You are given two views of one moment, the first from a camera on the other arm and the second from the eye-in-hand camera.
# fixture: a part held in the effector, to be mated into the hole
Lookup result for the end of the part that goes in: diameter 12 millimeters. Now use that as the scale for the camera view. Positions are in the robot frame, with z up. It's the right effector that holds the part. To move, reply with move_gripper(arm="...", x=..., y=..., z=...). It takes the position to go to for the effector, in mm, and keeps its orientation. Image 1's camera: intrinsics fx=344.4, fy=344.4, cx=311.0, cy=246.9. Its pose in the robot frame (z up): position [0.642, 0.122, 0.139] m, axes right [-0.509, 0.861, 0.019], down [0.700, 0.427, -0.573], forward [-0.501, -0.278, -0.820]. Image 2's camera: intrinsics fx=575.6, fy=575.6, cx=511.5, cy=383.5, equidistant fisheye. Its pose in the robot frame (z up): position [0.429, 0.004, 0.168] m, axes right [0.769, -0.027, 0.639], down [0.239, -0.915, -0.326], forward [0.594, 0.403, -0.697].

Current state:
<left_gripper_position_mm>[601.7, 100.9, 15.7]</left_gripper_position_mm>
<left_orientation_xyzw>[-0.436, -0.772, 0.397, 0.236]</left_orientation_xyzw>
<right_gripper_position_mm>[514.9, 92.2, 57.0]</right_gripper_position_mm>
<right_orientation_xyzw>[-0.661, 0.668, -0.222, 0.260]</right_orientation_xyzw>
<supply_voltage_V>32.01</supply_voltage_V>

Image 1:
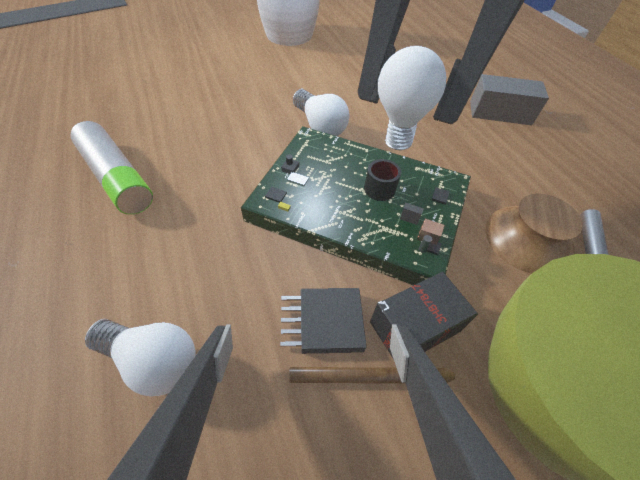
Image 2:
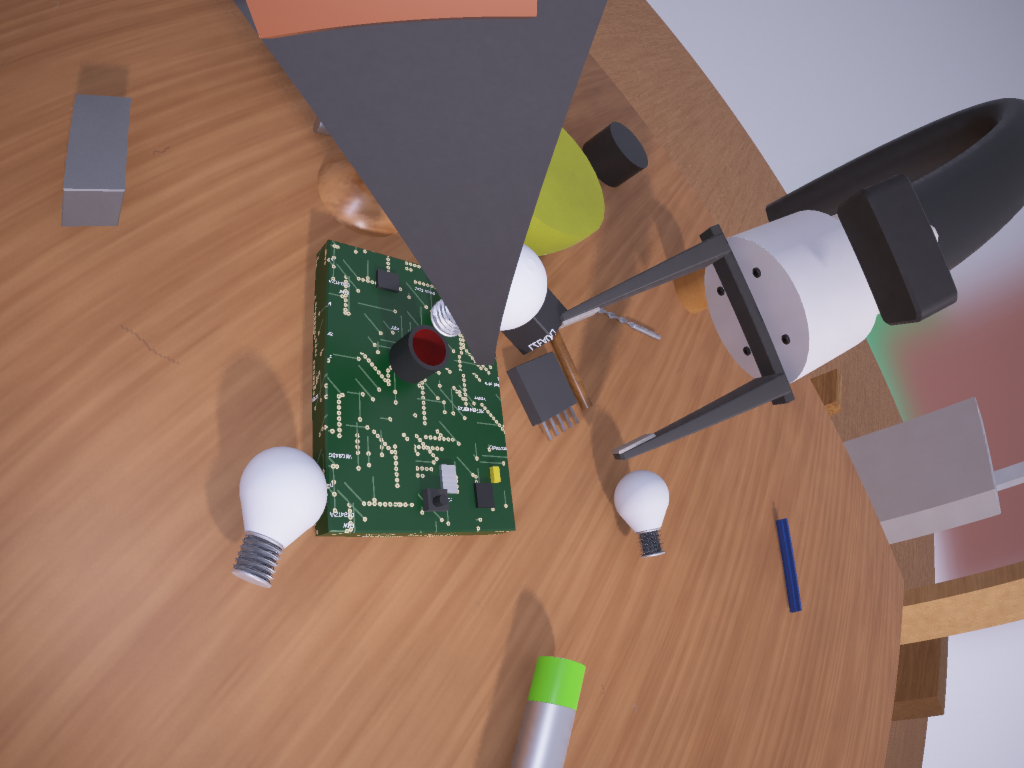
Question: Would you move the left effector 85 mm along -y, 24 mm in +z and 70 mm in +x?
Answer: move_gripper(arm="left", x=671.7, y=15.9, z=39.7)
